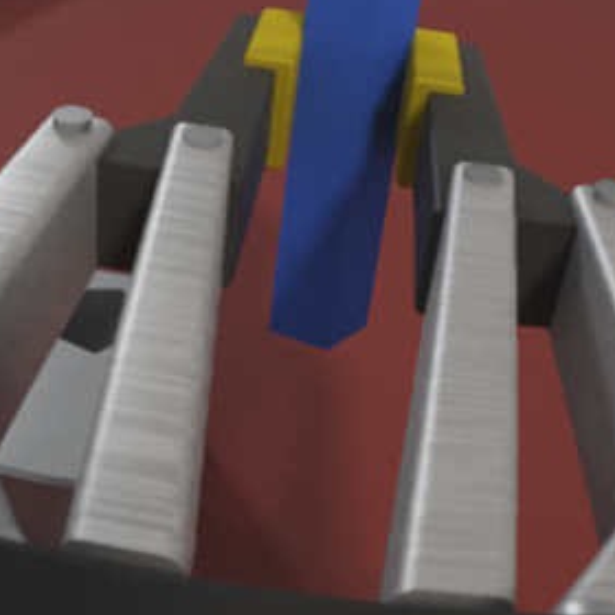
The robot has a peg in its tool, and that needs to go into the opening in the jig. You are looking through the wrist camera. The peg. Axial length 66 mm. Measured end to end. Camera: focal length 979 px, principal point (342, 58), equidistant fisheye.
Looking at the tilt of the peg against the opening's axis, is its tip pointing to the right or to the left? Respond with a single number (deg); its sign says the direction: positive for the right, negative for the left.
0
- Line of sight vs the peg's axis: 55 degrees
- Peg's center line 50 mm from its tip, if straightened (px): (350, 57)
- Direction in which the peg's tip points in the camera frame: [-0.13, 0.93, 0.33]
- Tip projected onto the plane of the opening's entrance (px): (309, 354)
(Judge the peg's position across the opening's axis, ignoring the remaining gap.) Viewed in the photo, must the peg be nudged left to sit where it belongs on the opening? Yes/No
Yes
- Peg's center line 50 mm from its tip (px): (351, 52)
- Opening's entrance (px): (92, 317)
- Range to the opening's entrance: 18.4 cm
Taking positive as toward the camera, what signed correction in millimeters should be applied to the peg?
-6.5 mm
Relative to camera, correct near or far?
Far
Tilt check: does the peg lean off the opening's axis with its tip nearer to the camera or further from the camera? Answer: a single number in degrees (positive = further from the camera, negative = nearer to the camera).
-3
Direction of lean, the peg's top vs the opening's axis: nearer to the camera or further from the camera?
Further
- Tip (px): (314, 319)
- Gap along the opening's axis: 8.2 mm
